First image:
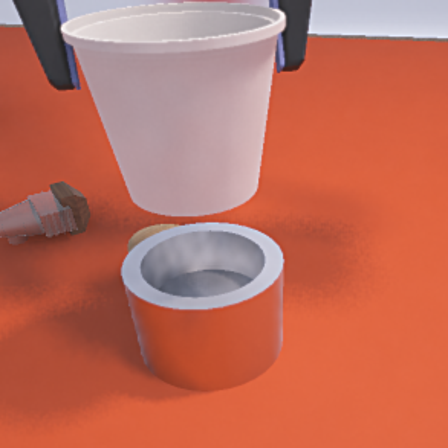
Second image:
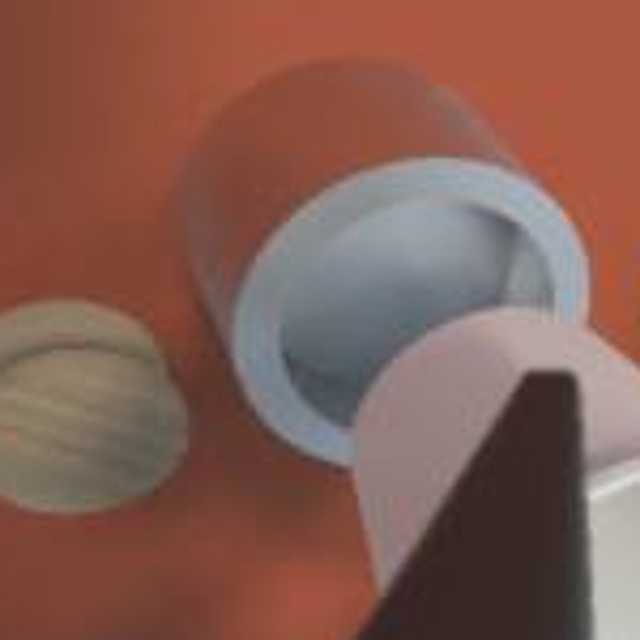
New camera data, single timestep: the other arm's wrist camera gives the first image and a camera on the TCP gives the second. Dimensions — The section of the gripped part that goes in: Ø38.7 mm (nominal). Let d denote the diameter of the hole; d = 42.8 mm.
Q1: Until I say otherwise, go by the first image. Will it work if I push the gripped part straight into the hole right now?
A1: Yes. It's lined up and straight, so slide it straight in.

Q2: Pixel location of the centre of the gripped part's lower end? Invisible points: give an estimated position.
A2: (194, 187)

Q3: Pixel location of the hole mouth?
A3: (203, 260)

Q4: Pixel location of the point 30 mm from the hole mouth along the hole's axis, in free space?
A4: (192, 174)

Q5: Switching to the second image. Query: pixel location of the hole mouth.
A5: (426, 327)

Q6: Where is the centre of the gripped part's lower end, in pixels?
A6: (491, 427)

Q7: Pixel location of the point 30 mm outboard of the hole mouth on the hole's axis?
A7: (502, 443)

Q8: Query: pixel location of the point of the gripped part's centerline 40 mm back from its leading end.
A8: (621, 628)

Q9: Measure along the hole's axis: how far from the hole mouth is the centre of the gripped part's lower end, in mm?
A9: 26.1 mm

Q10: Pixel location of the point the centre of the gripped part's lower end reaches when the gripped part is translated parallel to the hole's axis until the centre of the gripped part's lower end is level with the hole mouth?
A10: (426, 327)

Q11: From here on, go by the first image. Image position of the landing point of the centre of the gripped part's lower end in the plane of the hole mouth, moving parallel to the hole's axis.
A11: (203, 260)
